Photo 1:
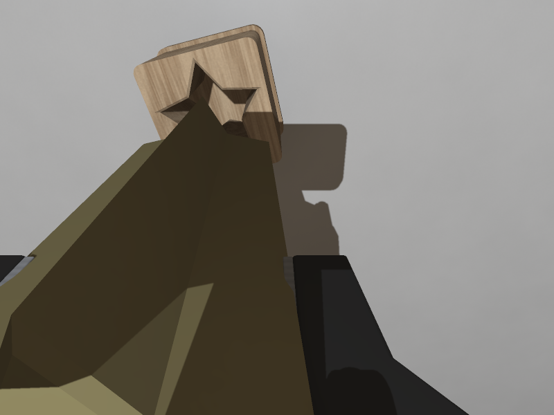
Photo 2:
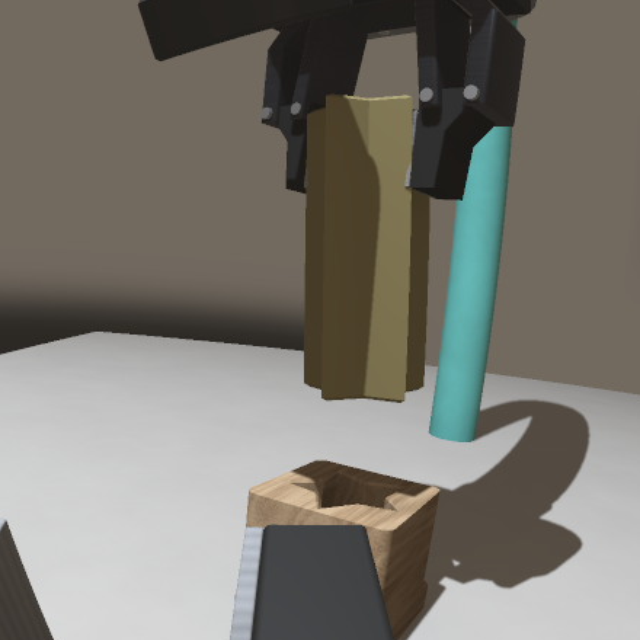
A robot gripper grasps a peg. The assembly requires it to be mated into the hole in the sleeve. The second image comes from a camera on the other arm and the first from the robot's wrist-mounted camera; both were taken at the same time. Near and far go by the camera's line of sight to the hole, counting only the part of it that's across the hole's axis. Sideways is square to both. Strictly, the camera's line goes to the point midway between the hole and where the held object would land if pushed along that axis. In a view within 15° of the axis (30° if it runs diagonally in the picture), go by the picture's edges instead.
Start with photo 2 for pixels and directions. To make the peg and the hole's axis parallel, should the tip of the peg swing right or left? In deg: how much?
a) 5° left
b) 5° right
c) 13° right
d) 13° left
a

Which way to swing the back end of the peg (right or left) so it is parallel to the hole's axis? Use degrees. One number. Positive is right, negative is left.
+5

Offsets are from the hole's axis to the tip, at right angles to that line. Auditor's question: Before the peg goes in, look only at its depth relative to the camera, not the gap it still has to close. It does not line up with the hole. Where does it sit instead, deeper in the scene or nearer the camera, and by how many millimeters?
Deeper in the scene, 6.4 mm

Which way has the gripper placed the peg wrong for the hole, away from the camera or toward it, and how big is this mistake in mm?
Away from the camera, 6.4 mm.

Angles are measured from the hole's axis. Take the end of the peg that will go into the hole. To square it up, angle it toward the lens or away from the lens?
Toward the lens

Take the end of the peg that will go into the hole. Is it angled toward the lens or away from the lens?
Away from the lens

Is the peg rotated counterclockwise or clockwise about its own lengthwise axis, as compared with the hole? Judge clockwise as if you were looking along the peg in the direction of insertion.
clockwise

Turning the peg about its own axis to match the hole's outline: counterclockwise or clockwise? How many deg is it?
13° counterclockwise

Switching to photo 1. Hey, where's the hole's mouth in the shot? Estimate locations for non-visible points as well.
(212,117)

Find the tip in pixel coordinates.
(208,160)

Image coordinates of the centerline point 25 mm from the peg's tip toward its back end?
(198,189)

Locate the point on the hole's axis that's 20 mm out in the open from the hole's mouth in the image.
(204,133)

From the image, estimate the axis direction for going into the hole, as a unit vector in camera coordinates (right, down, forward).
[0.00, -0.52, 0.86]

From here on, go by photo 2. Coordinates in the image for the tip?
(363,391)

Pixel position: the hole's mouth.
(349,490)

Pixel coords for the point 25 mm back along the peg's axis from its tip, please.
(365,319)

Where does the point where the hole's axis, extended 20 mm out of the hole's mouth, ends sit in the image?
(357,434)

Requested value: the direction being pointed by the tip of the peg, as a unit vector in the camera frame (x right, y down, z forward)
[-0.01, 0.97, 0.26]

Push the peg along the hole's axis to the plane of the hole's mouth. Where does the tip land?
(351,484)

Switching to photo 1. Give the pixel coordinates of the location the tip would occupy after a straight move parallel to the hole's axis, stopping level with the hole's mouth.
(221,129)
